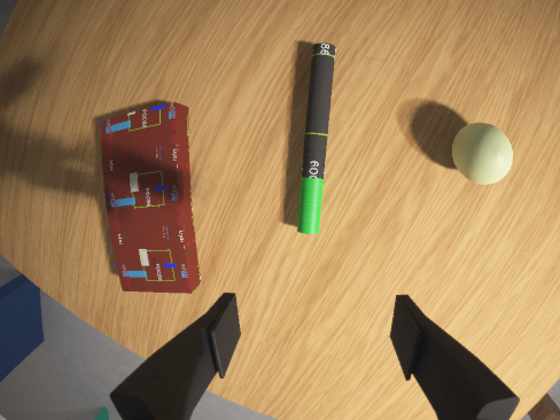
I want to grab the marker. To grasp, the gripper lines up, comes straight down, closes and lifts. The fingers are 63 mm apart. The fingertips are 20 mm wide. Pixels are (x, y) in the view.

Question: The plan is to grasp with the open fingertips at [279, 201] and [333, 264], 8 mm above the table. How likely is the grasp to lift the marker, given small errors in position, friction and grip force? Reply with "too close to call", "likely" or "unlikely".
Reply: unlikely
